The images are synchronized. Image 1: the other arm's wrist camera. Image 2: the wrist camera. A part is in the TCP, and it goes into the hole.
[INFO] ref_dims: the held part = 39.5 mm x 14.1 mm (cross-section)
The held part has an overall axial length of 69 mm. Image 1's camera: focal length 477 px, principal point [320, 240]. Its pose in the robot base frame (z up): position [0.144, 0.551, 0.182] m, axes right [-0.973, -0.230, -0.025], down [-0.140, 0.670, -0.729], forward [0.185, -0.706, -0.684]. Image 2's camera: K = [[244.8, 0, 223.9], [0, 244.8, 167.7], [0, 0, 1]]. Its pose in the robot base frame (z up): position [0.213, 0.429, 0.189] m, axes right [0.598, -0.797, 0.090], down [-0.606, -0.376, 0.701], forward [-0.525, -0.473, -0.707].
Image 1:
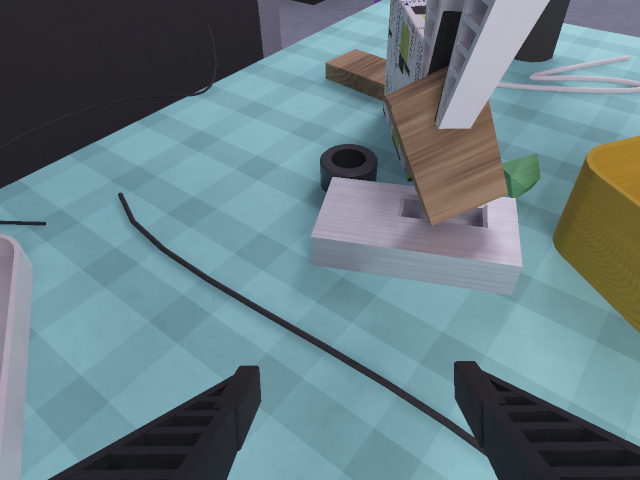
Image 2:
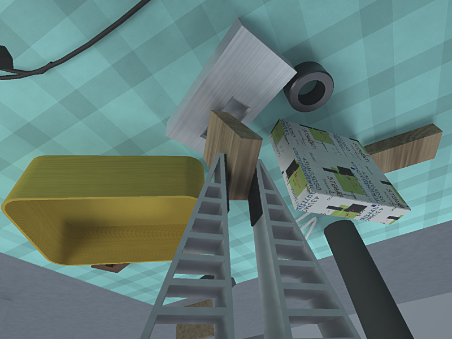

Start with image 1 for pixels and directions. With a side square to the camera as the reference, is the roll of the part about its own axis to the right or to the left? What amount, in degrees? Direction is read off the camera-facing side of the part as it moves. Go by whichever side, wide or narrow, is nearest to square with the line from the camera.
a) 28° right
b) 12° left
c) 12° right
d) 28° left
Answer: c
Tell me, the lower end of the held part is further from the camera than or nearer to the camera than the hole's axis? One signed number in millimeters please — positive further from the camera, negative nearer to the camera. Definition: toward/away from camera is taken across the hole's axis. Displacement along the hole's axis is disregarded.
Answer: -3.0
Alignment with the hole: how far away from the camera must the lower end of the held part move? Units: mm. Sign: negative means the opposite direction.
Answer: 3.0
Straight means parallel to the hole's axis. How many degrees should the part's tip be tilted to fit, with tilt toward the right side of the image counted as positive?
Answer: -21°
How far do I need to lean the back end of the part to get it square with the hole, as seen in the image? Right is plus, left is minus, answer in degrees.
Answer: 21°
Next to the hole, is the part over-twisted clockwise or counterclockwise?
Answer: counterclockwise
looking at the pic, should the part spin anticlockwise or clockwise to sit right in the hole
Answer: clockwise
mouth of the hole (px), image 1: [442, 209]
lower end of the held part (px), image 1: [464, 203]
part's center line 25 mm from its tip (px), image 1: [453, 164]
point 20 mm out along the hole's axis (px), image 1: [448, 178]
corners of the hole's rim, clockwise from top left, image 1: [405, 195], [483, 205], [483, 224], [401, 214]
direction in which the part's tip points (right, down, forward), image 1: [0.39, 0.70, 0.59]
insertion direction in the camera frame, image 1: [0.03, 0.73, 0.68]
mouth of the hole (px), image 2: [225, 123]
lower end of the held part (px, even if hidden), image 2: [214, 135]
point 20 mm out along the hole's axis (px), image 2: [227, 137]
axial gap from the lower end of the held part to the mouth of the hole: 8.6 mm
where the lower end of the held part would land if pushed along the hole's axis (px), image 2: [214, 128]
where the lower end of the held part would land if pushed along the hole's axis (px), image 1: [461, 216]
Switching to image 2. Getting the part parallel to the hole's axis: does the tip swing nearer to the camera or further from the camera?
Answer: nearer
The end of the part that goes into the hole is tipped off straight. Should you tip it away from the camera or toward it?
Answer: toward
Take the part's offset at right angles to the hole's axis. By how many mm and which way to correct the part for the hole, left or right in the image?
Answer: 9.5 mm right
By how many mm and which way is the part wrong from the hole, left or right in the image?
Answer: 9.5 mm left
